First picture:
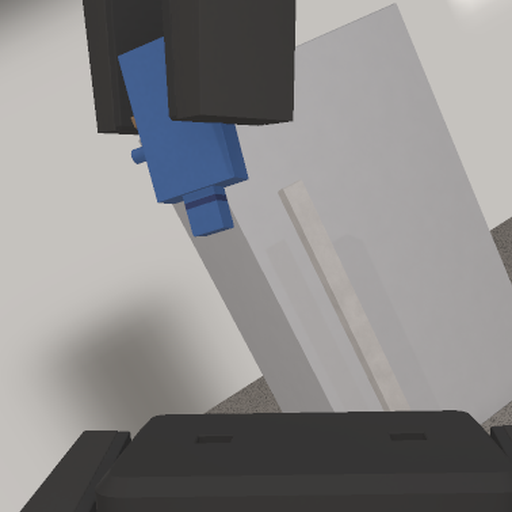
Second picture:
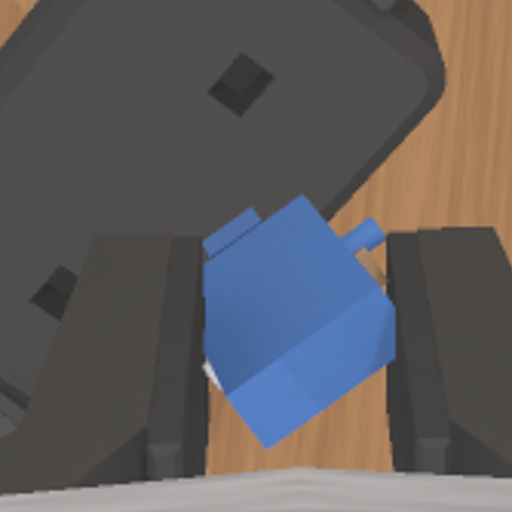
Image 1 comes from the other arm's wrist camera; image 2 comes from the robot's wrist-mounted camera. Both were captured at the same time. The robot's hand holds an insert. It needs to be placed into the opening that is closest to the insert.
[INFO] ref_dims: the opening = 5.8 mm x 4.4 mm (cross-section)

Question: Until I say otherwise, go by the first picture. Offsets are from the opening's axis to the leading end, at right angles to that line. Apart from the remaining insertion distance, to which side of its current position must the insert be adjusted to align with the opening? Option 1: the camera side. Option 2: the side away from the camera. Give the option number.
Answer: 1
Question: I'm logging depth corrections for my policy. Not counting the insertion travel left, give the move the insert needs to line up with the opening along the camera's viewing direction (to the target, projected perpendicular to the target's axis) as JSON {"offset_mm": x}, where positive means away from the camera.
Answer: {"offset_mm": -1}
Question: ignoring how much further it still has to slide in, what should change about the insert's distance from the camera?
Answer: make it closer
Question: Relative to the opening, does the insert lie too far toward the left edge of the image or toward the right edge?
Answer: It lies too far toward the right edge.
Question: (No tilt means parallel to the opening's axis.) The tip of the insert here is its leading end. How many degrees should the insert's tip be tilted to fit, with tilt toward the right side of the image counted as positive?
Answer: -12°
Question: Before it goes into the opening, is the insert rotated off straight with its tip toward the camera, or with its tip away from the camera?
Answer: It's rotated with its tip toward the camera.
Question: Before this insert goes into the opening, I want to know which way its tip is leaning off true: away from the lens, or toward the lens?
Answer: Toward the lens
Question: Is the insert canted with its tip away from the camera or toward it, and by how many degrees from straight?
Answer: Tip toward the camera, 7°
